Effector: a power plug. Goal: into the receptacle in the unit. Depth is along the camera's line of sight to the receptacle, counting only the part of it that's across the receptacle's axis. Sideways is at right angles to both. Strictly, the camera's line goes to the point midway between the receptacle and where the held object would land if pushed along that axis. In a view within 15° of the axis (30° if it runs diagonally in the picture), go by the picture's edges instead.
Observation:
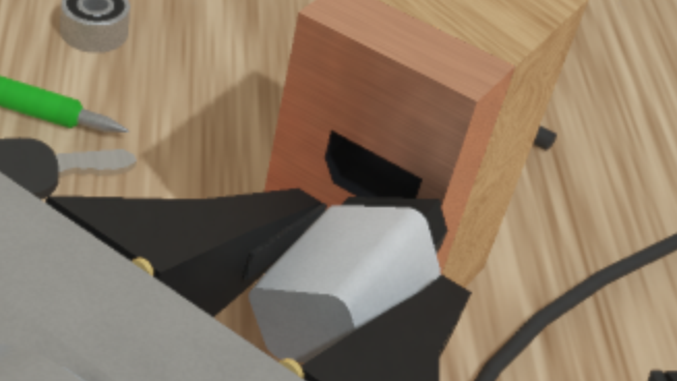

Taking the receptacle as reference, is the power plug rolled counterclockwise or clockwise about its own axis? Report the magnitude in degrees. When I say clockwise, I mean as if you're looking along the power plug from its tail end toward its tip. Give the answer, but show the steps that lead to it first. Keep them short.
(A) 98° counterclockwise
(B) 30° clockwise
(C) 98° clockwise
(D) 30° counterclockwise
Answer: Across its tip, its midline runs from [393, 197] to [407, 248]
Matched to the receptacle, that would run from [407, 201] to [394, 244]
So it's rolled about 30° counterclockwise
Answer: D
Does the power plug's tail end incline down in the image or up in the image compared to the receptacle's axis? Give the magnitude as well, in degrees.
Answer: 3° down
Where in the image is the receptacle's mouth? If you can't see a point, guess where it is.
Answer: [369, 177]
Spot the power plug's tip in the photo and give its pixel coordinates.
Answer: [400, 223]
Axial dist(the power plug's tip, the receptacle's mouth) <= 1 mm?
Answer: yes
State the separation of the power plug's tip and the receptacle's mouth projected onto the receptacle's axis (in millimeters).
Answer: 0.7
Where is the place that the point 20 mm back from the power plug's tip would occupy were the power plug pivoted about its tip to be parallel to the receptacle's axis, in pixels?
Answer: [352, 269]
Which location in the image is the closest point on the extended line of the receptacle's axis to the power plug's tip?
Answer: [367, 179]
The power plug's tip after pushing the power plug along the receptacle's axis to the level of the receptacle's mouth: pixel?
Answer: [402, 221]
